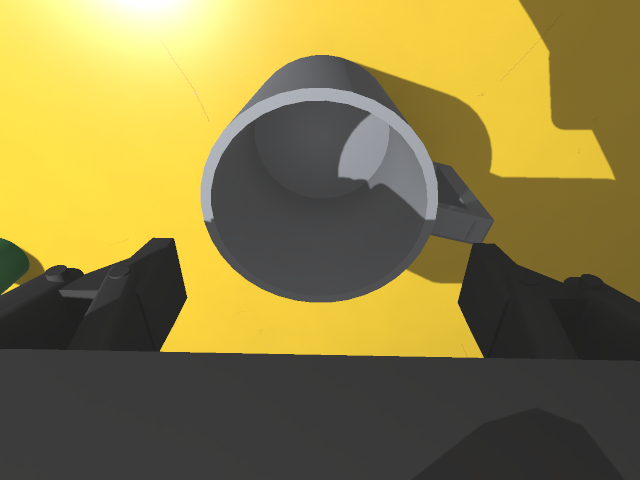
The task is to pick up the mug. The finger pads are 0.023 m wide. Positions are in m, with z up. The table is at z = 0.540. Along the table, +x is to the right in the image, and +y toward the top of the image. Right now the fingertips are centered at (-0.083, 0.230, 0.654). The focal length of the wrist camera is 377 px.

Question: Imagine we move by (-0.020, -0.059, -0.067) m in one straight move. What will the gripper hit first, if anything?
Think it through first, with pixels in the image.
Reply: Path of the gripper's tip: (322, 272) to (286, 286)
Height above the table: 0.114 m to 0.047 m
Nothing is in the way.
Answer: Nothing
